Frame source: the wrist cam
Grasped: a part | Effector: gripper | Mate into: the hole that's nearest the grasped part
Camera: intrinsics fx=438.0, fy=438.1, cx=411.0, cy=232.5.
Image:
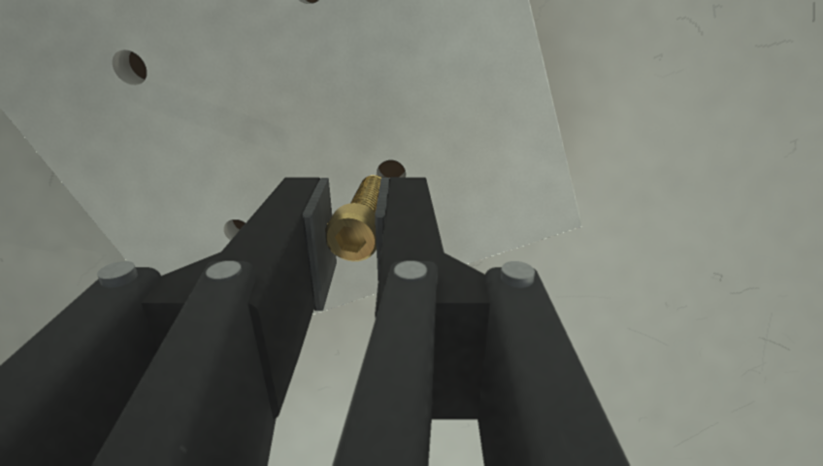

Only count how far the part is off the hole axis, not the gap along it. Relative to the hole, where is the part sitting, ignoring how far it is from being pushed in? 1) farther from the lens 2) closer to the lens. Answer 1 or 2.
1

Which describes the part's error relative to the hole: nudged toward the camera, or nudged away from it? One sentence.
It's nudged away from the camera.

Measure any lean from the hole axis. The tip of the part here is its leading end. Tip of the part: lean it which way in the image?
Left

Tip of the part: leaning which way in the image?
Right

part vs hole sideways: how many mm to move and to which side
4.3 mm, right

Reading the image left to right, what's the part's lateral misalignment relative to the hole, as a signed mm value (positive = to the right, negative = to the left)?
-4.3 mm

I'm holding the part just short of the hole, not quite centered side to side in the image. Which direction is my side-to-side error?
Leftward.
